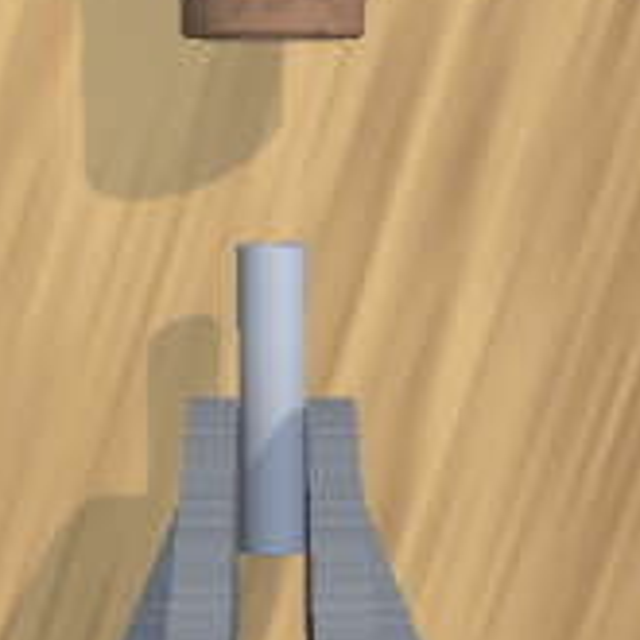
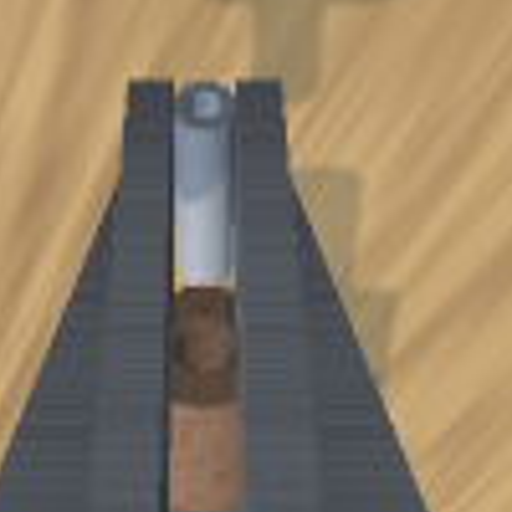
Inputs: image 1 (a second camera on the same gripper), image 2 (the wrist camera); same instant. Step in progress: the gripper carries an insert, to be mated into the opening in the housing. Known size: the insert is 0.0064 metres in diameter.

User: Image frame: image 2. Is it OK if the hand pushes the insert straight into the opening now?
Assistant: Yes. It's lined up and straight, so slide it straight in.
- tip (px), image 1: [271, 244]
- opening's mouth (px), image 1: [272, 38]
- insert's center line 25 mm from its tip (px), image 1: [271, 506]
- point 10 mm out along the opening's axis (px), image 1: [272, 147]
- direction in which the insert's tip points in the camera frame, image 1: [0.00, -0.99, -0.15]
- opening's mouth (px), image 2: [204, 345]
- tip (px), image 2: [204, 260]
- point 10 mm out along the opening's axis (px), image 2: [203, 302]
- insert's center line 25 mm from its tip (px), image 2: [204, 130]
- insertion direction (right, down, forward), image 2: [0.00, 0.60, 0.80]
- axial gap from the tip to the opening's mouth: 19.1 mm
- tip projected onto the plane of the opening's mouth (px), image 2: [204, 345]
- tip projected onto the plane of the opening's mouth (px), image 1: [271, 38]
